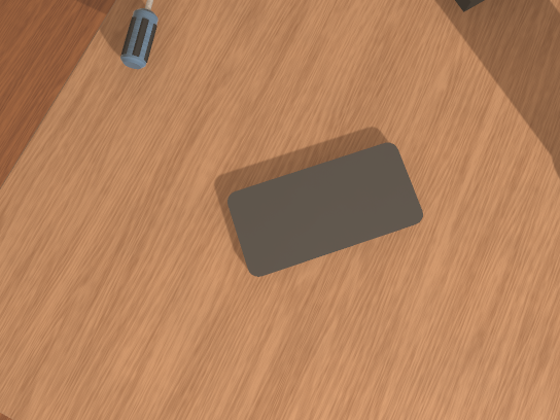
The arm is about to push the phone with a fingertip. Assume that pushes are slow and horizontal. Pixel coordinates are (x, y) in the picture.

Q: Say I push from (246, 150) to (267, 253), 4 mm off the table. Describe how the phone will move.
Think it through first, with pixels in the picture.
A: In the picture, it goes mostly down.
The center of mass is at (324, 208).
The push's line passes left of the center of mass.
Pushing down, left of the center of mass, turns it counterclockwise.
Answer: It slides, and turns counterclockwise by about 35° (seen from above).
